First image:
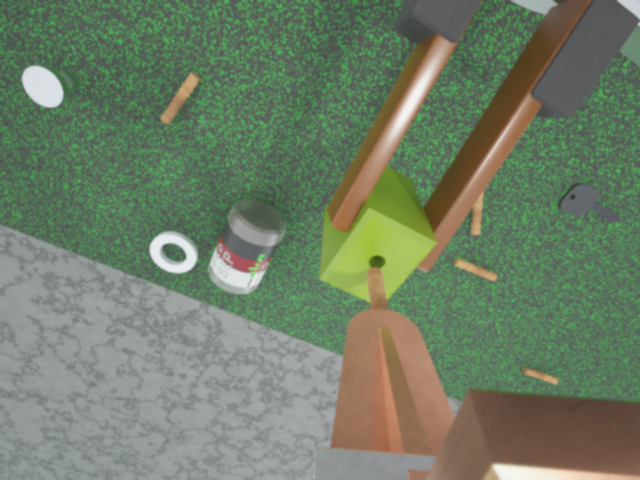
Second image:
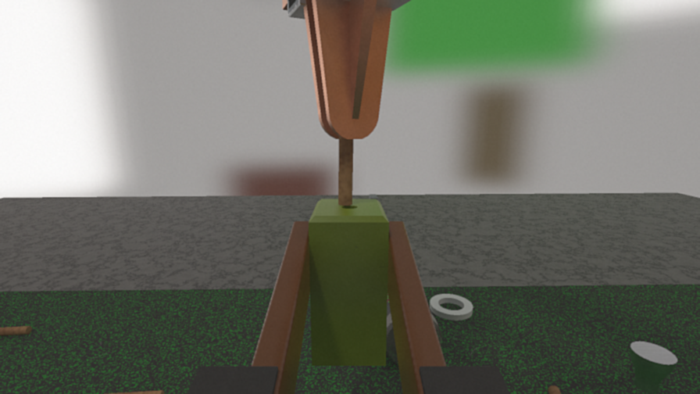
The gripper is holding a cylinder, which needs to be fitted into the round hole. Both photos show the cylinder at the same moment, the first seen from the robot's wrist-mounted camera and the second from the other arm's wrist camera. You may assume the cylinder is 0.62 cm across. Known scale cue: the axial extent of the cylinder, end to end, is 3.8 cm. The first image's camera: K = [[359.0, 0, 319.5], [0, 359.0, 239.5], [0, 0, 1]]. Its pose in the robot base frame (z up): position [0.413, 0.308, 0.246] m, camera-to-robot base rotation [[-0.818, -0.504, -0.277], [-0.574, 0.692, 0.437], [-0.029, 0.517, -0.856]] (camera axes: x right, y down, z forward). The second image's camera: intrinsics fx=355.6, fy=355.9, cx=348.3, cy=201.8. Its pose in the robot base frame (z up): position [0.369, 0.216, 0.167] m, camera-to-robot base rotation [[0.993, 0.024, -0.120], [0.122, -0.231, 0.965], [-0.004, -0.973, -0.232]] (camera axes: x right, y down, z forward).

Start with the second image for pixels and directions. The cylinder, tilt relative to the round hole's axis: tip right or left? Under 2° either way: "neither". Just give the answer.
neither
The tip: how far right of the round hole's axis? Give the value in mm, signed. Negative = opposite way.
-1.9
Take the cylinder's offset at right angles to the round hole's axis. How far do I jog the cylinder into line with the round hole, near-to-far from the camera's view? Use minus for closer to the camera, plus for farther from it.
-5.1 mm
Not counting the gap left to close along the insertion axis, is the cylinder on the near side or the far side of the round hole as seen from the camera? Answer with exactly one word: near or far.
far
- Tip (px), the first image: (374, 273)
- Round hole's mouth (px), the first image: (377, 262)
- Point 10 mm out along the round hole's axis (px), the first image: (379, 278)
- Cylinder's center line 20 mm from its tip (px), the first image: (379, 307)
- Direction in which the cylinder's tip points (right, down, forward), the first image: [0.05, -0.50, 0.86]
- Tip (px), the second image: (345, 204)
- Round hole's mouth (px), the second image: (349, 207)
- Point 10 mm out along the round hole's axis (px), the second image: (349, 183)
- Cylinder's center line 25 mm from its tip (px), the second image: (346, 146)
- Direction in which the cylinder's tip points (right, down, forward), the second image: [-0.02, 0.97, 0.24]
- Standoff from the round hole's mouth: 0.3 mm
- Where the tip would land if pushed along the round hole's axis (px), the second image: (345, 204)
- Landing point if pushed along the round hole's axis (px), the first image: (374, 273)
